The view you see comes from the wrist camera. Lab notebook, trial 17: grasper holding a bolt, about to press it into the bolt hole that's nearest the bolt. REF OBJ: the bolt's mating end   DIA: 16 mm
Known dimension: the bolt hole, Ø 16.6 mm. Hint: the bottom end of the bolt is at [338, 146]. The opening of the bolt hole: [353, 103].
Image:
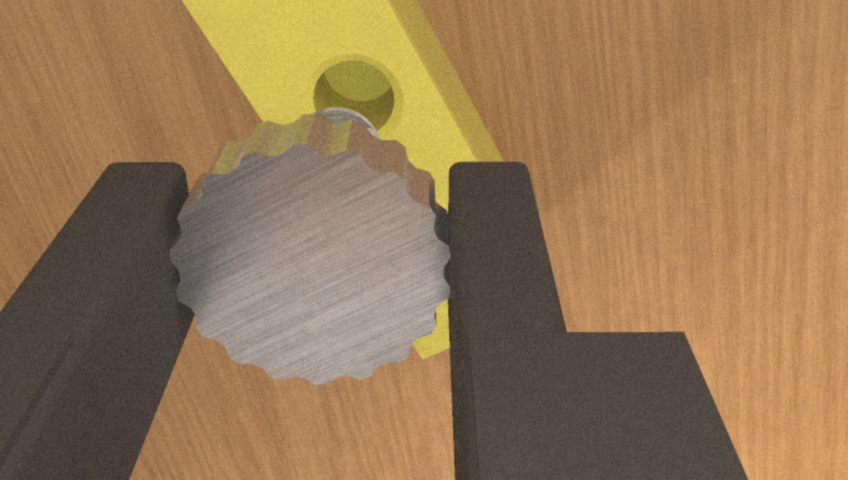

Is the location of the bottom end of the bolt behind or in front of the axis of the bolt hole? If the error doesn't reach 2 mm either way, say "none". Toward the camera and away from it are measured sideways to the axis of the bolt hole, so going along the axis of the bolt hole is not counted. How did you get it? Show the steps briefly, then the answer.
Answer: Tip at [338, 146], bolt hole at [353, 103]
Gap along the axis ≈ 23.6 mm
Pushed straight in, it lands at [348, 99]
Its miss has a component of 2.7 px toward the viewer
Scale that way ≈ 4.64 px/mm
Offset = 2.7 / 4.64 = 0.6 mm
So: none
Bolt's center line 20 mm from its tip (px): [327, 196]
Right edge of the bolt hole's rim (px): [393, 111]
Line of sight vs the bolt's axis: 24°
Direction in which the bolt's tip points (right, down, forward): [0.00, -0.50, 0.87]
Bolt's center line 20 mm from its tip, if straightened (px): [327, 196]
